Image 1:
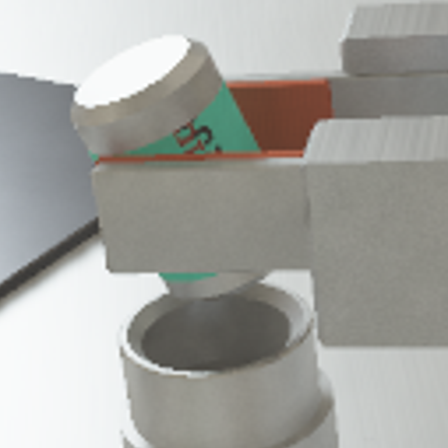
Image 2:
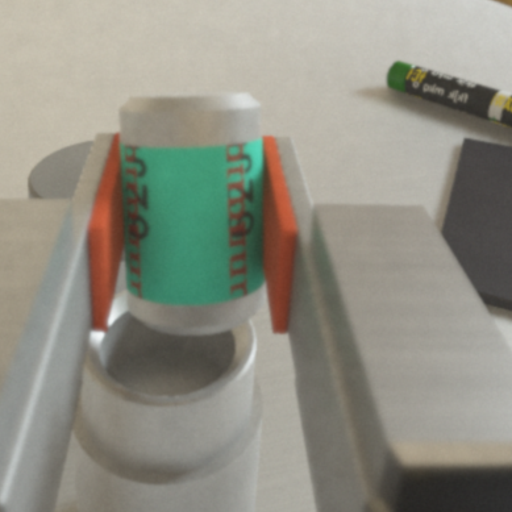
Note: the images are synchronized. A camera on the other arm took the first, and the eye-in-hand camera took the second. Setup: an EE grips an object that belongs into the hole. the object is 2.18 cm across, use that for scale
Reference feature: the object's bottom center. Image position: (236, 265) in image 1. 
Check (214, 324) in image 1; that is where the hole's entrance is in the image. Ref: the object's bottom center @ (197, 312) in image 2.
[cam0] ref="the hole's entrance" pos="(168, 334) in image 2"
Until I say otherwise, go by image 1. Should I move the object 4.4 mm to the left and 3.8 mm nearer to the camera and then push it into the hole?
Not yet. Tilt the object's upper end 19 degrees to the right, pivoting on its bottom. Then make that move, and guide it straight in.
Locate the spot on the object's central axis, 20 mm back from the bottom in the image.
(178, 156)
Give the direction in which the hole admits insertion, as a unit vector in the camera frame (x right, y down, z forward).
[0.12, 0.83, 0.54]
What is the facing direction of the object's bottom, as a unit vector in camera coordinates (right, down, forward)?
[0.43, 0.76, 0.49]
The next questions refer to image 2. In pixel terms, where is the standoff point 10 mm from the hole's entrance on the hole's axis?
(168, 286)
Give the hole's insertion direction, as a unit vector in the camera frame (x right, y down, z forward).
[-0.04, 0.92, 0.40]
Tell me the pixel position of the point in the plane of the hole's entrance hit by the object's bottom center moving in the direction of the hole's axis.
(196, 349)
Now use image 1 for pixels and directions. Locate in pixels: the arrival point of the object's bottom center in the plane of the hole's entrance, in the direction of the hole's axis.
(241, 308)
